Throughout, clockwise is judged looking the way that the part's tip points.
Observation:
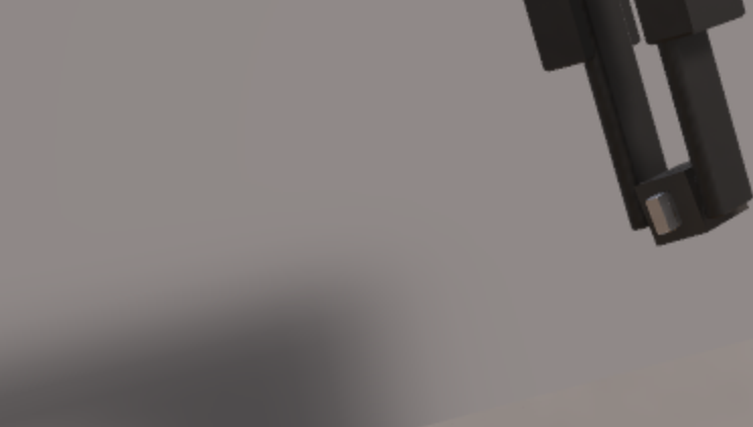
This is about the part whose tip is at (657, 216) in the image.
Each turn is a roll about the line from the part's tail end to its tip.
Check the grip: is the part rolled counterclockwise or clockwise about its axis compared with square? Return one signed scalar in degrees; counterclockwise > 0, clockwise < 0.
-6.0

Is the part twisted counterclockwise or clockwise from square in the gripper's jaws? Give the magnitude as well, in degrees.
clockwise, 6.0°
